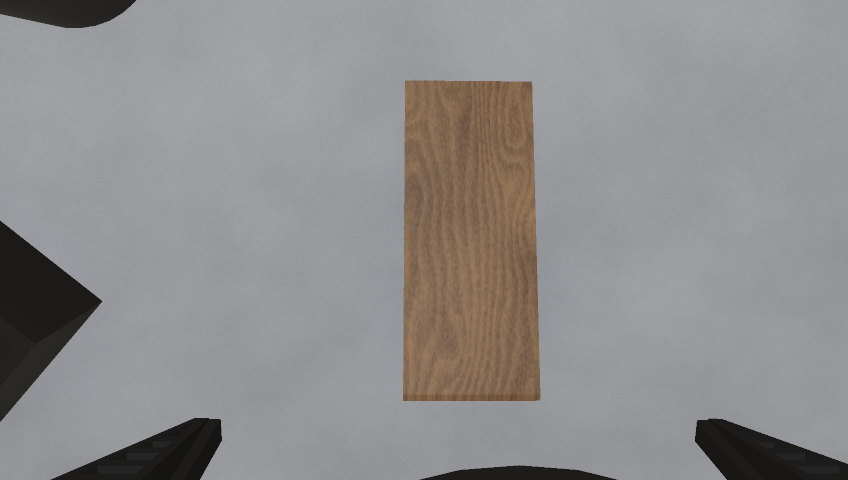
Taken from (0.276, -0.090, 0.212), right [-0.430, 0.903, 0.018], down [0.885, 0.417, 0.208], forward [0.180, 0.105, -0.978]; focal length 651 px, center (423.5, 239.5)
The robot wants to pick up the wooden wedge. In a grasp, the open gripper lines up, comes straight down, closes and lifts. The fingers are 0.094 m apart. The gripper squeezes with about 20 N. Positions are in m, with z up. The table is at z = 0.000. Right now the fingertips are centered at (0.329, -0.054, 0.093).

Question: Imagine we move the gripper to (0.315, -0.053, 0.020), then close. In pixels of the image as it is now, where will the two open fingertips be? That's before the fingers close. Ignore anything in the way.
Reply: (310, 273) and (618, 275)

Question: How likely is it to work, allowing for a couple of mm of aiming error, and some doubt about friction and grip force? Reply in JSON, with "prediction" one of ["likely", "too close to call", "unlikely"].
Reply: {"prediction": "likely"}
